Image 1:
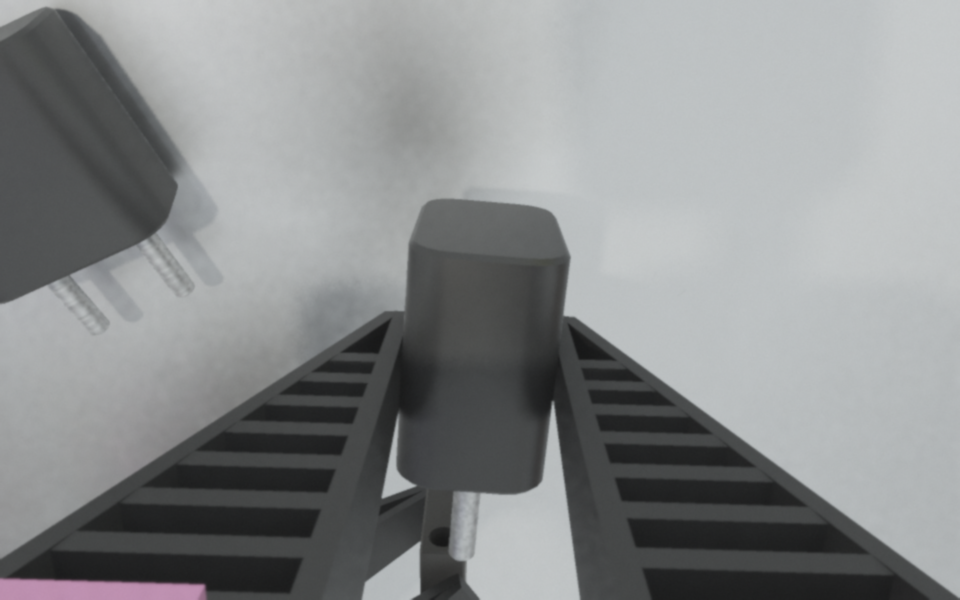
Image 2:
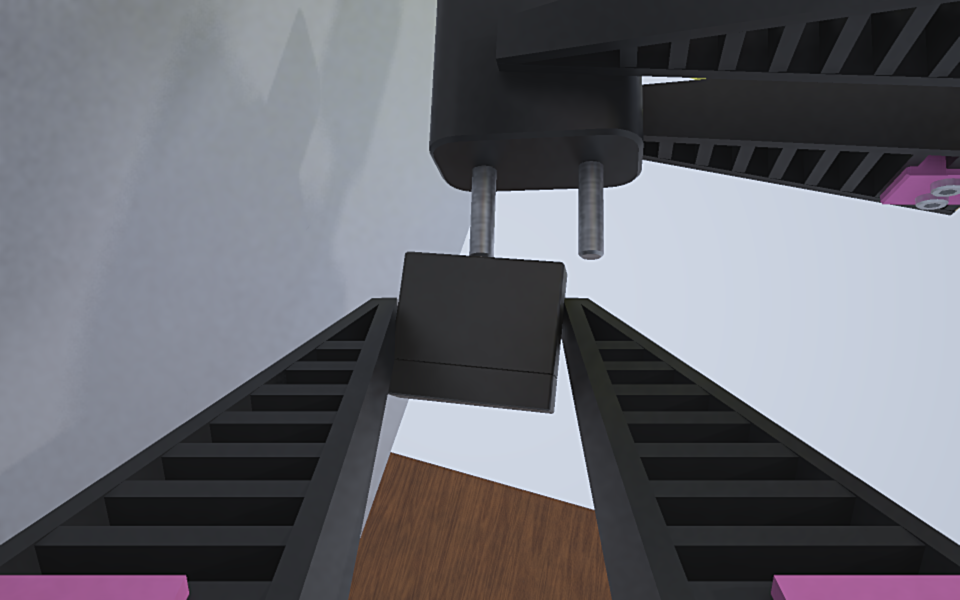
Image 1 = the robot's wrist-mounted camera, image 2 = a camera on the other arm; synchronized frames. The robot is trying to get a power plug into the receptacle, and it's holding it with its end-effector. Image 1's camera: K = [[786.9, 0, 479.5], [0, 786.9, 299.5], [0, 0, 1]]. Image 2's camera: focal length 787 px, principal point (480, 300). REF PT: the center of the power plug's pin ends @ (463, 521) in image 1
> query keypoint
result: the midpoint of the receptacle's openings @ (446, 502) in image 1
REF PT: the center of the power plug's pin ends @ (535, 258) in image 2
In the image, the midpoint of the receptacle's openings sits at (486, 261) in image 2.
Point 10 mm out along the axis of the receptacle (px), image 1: (446, 458)
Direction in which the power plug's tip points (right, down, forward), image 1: [-0.08, 0.94, 0.32]
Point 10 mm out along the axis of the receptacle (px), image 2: (493, 205)
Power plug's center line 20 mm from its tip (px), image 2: (537, 152)
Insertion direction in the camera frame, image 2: [-0.11, 0.98, -0.19]
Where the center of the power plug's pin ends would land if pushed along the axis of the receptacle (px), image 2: (534, 269)
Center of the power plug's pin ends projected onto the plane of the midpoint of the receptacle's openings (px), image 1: (462, 530)
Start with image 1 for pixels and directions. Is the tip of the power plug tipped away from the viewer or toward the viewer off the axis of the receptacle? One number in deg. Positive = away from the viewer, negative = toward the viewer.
-5.1
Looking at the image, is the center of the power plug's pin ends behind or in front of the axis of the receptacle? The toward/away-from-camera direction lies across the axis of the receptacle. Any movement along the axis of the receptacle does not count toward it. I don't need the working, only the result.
In front
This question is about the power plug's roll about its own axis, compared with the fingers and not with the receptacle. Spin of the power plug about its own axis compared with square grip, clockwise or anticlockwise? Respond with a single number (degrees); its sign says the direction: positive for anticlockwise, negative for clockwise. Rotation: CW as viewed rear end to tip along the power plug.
0.1
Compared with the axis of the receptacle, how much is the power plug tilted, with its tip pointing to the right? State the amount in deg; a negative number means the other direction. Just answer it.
-3.7
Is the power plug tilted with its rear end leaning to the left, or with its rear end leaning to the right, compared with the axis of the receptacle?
Right
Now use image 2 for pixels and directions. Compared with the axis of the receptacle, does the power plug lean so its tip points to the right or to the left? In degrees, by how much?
Right, 4.6°
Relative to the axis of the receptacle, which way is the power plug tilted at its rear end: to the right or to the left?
Left
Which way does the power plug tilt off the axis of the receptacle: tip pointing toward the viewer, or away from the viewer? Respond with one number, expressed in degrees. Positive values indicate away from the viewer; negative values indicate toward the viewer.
-4.3
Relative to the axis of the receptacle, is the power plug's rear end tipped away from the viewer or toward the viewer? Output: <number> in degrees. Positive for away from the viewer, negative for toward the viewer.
4.3
